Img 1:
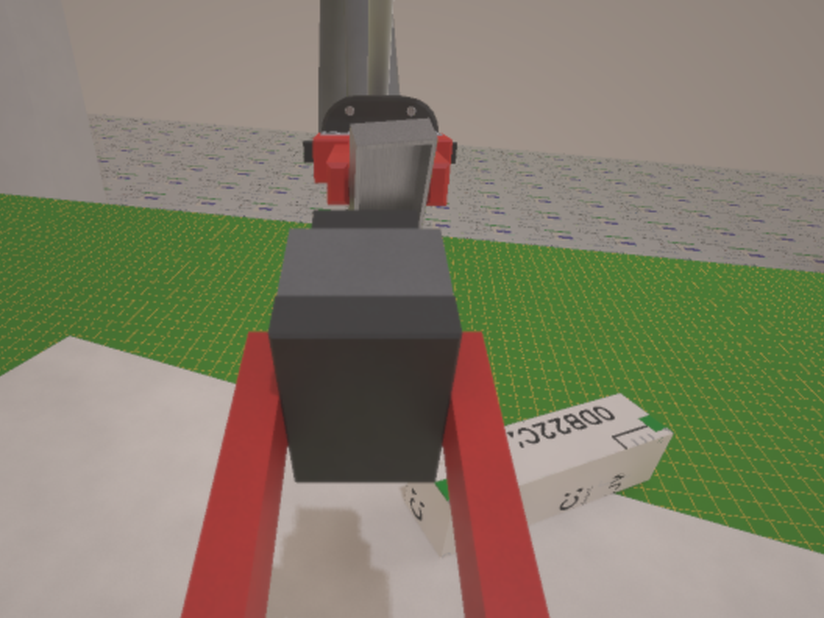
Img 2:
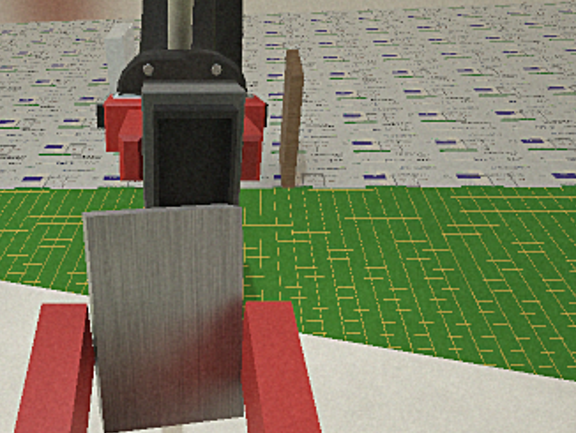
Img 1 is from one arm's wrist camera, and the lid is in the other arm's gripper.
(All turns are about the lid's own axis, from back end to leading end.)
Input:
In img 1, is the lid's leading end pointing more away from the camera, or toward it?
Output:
Toward

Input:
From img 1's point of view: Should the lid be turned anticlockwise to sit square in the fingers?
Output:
Yes

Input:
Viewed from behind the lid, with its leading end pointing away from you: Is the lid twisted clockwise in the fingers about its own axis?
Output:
No
